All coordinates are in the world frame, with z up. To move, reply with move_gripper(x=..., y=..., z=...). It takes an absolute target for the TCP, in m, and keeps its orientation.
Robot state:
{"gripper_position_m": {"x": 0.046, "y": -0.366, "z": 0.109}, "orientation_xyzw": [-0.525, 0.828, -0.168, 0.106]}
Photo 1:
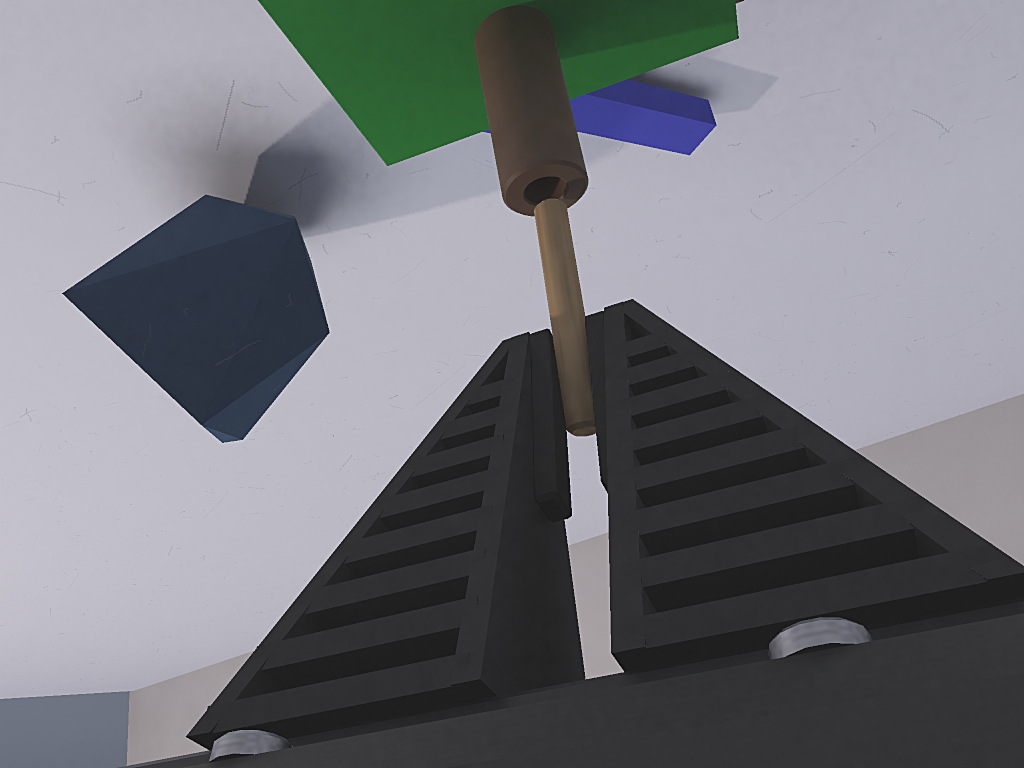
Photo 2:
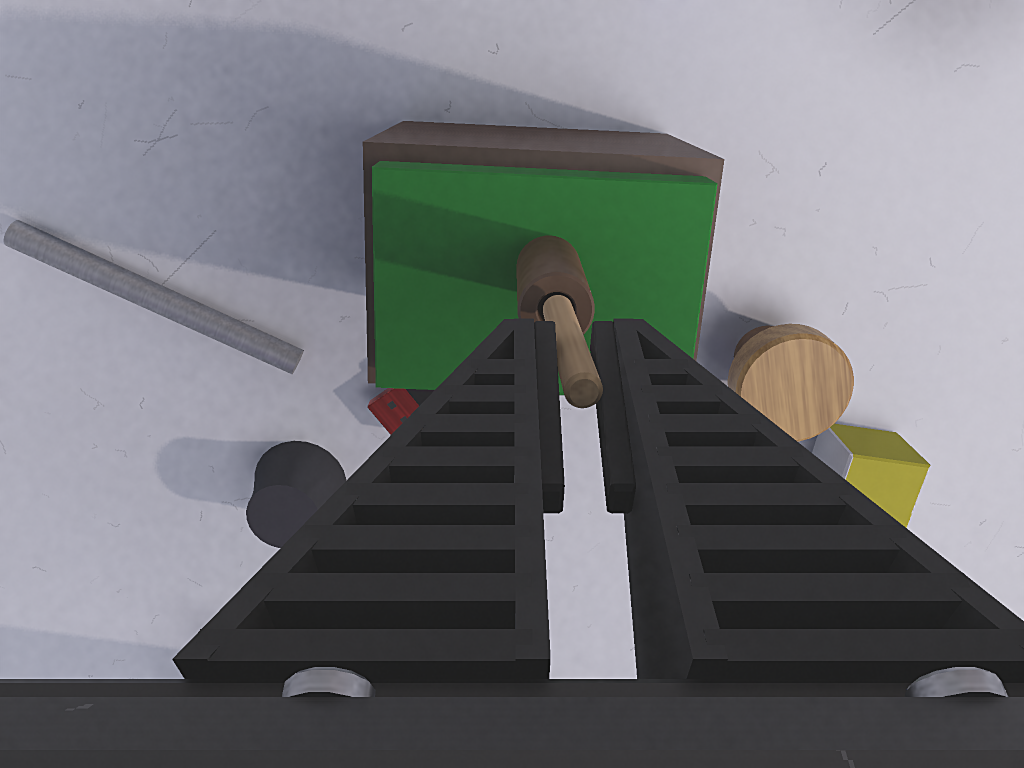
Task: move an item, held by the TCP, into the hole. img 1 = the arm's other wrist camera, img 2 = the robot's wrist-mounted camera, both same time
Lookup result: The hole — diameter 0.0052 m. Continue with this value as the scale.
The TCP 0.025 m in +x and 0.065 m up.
move_gripper(x=0.071, y=-0.366, z=0.174)

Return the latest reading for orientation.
[-0.525, 0.828, -0.168, 0.106]
